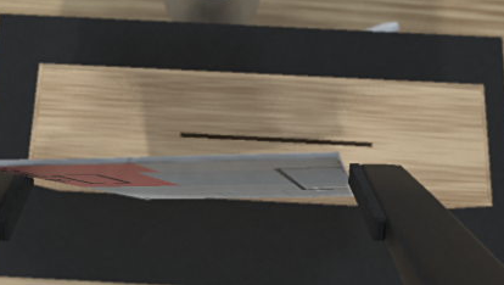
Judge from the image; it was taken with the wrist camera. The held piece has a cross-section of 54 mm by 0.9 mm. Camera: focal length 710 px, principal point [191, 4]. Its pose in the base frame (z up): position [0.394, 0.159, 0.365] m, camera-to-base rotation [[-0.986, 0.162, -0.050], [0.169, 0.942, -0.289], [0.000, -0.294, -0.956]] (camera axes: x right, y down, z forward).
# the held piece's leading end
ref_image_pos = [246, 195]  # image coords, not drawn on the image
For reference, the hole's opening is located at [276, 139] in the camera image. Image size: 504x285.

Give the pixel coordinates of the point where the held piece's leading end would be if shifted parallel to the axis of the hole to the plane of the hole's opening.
[242, 198]
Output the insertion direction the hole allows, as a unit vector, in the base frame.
[0.00, 0.00, -1.00]
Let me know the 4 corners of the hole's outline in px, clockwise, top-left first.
[184, 132], [368, 142], [368, 146], [184, 137]
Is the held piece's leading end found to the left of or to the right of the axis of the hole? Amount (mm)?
10 mm left
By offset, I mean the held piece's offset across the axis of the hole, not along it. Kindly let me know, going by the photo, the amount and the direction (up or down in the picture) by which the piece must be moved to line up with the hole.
Up, 16 mm
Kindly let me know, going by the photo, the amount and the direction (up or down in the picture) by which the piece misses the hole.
Down, 16 mm
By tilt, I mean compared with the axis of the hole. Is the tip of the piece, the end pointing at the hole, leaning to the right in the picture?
Yes
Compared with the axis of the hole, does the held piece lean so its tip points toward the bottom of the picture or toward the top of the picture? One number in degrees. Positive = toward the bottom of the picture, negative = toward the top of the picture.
+1
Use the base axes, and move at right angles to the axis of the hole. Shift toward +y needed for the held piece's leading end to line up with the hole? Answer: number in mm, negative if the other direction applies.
-14
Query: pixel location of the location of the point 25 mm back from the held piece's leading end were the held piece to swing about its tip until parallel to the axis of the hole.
[255, 191]
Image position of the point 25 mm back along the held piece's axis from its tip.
[227, 189]
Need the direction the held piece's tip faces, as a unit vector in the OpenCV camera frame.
[0.24, 0.31, 0.92]
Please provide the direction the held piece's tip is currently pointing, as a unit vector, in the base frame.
[-0.23, 0.06, -0.97]
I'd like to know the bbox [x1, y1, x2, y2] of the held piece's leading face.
[150, 192, 349, 198]
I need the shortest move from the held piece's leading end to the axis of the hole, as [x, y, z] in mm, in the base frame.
[-12.6, -14.1, 0.0]
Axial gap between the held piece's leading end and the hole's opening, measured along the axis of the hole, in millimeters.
Unclear from nearly end-on: about 11 to 33 mm. A side view would settle it.
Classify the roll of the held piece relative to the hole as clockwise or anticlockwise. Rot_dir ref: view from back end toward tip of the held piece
anticlockwise
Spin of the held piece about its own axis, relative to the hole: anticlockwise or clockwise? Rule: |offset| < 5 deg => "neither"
neither
